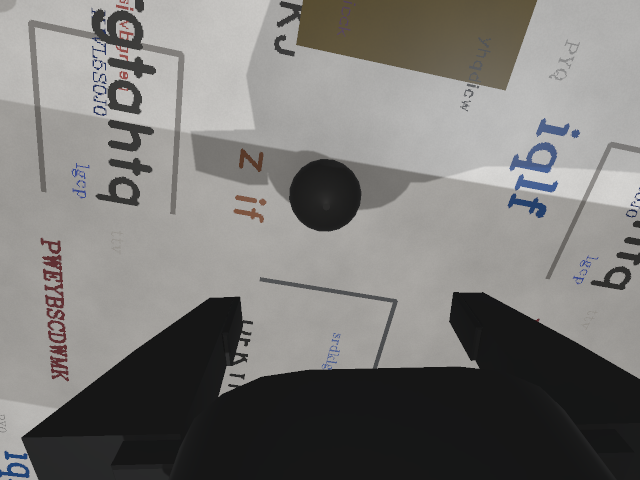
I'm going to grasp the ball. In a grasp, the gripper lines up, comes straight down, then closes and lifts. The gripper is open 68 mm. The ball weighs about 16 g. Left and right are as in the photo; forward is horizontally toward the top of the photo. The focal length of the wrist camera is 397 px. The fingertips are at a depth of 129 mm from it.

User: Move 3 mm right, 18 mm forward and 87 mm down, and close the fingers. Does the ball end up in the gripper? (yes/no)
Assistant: yes

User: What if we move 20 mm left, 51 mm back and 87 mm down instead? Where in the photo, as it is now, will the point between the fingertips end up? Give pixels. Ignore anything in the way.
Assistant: (297, 301)

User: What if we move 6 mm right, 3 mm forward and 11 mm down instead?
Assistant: (360, 284)

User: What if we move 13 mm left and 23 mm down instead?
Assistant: (308, 275)

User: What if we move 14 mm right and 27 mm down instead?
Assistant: (375, 270)
